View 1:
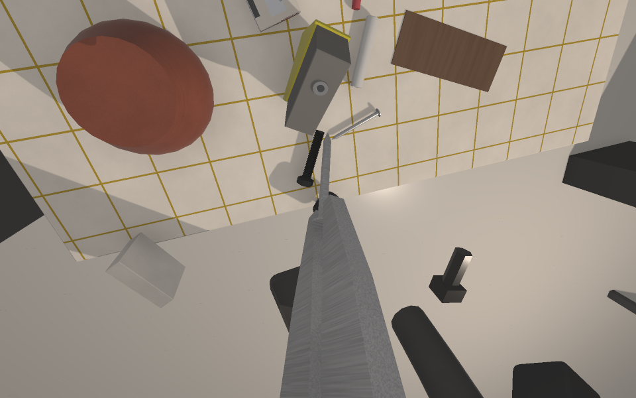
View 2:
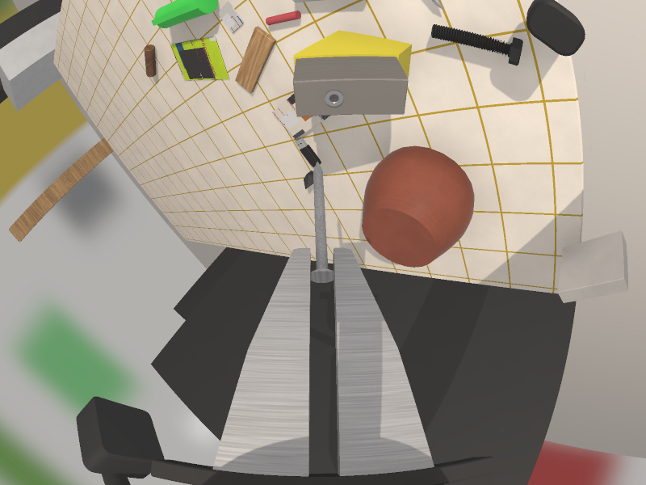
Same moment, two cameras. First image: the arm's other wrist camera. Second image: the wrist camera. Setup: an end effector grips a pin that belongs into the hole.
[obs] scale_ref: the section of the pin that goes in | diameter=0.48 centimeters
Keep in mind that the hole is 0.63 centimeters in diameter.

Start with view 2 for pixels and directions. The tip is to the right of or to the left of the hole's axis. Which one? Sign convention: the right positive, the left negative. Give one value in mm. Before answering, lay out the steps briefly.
Tip at (317, 161), hole at (334, 98)
Gap along the axis ≈ 66.1 mm
Pushed straight in, it lands at (317, 99)
Its miss has a component of 17.0 px to the left
Scale that way ≈ 1.5 px/mm
Offset = 17.0 / 1.5 = 11.3 mm
So: -11.3

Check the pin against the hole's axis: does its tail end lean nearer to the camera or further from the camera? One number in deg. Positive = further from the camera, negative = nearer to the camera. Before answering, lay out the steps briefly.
Tip at (317, 161)
50 mm back along its center line: (321, 243)
If it were straight, that would be at (317, 240)
The difference has a component of 3.7 px further from the camera
At about 1.41 px/mm, that's 3.7 / 1.41 = 2.6 mm
Its tail end leans asin(2.6 / 50) = 3° that way, so its tip points nearer to the camera
So: 3
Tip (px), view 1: (327, 133)
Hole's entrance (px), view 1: (320, 88)
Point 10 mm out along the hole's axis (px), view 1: (320, 96)
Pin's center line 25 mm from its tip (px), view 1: (325, 162)
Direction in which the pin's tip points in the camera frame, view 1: [0.06, -0.81, 0.59]
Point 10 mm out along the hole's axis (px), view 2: (334, 106)
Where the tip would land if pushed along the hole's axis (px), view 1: (326, 76)

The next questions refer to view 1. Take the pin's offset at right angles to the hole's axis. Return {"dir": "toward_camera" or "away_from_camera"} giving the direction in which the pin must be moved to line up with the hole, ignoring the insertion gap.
{"dir": "away_from_camera"}

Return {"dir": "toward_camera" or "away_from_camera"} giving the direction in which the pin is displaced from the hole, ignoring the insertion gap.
{"dir": "toward_camera"}
